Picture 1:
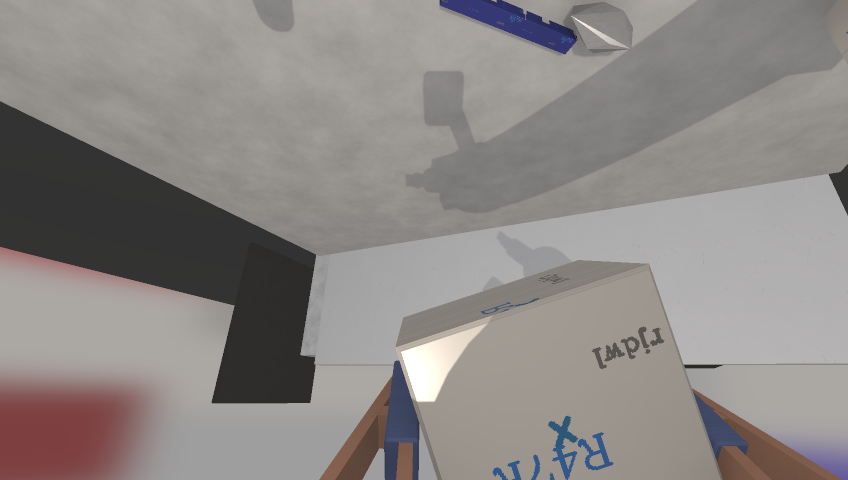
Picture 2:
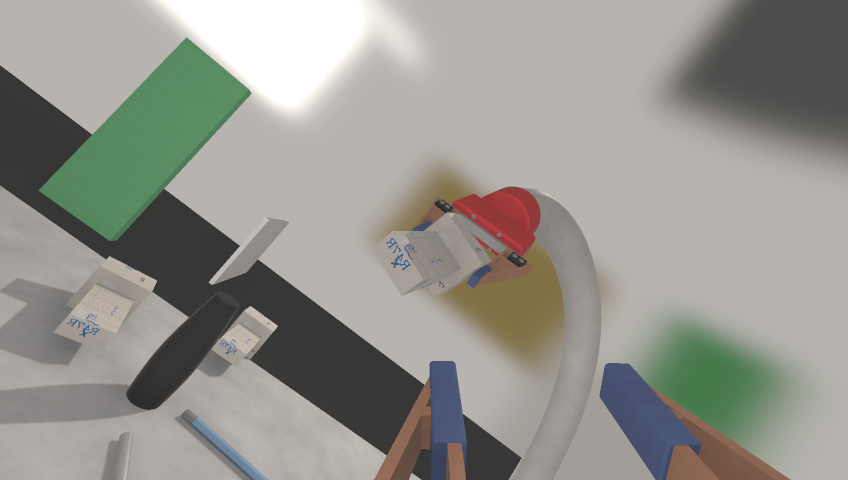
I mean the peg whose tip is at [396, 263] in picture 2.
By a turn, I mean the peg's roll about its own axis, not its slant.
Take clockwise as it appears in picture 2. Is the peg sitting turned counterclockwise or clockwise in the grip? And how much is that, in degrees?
clockwise, 19°
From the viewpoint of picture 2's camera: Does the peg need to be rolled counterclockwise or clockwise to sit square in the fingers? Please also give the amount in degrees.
counterclockwise, 19°
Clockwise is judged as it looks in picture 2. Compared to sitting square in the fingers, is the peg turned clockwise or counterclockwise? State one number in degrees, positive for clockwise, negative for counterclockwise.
19
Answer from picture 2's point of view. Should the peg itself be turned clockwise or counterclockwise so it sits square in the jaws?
counterclockwise
